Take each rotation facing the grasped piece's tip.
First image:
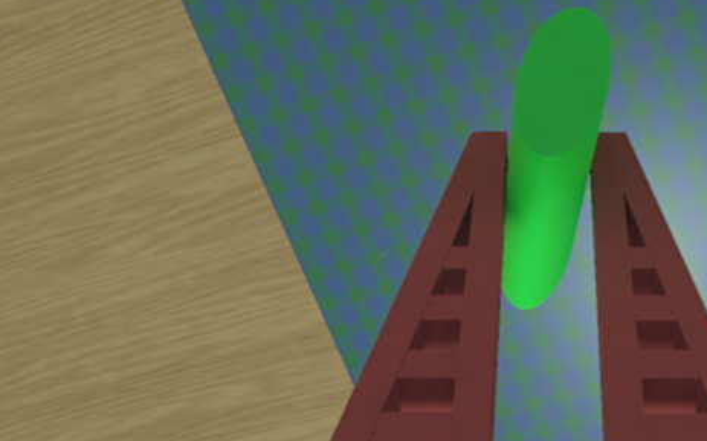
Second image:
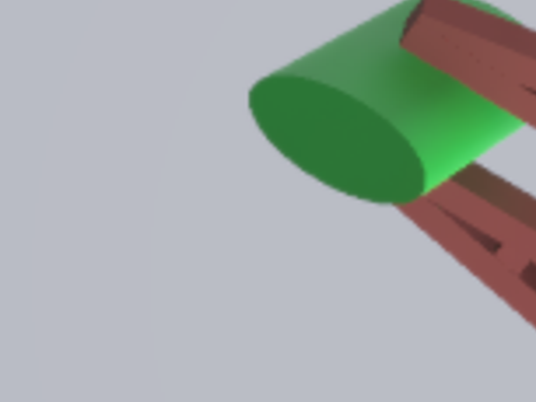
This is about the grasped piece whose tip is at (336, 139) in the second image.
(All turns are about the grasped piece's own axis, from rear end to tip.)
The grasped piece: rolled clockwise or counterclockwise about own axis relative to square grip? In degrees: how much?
Counterclockwise, 12.7°

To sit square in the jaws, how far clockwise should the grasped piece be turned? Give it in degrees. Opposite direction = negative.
12.7
